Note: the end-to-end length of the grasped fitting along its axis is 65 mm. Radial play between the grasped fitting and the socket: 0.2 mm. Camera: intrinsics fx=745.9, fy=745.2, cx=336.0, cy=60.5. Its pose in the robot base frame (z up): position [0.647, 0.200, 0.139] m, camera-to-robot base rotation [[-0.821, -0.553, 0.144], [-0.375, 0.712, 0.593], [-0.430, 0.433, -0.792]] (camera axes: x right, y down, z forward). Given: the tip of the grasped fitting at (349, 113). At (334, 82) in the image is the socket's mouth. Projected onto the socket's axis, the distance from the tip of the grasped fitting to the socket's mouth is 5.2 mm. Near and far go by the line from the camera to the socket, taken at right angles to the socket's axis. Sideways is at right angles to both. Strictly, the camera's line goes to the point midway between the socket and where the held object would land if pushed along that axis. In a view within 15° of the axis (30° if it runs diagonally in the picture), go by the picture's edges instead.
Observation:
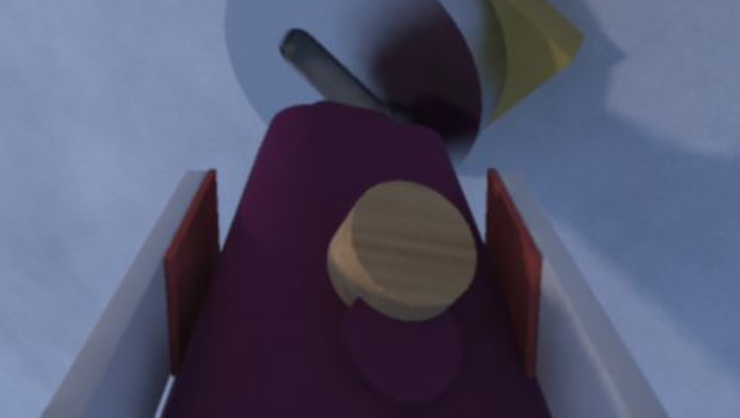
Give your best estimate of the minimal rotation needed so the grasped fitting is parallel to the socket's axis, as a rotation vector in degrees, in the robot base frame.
[3, 31, -4]
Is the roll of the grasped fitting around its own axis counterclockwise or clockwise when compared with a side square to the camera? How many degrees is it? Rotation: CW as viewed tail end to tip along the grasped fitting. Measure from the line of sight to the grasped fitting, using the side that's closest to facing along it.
Clockwise, 19°
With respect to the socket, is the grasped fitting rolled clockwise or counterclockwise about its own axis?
Counterclockwise
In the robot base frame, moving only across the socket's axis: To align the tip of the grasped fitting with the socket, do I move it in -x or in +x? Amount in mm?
+x, 6 mm
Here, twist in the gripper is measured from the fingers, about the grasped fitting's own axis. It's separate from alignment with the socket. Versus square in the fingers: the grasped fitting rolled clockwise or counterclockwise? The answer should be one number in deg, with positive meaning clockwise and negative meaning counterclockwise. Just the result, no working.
19
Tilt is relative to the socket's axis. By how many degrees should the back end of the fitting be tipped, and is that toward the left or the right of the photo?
32°, toward the left.
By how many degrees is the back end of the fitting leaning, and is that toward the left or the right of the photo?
32°, toward the right.
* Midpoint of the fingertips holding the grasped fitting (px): (351, 216)
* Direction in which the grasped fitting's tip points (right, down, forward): [0.01, -0.75, 0.66]
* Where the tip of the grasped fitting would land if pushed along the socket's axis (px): (362, 97)
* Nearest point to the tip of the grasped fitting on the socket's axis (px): (320, 97)
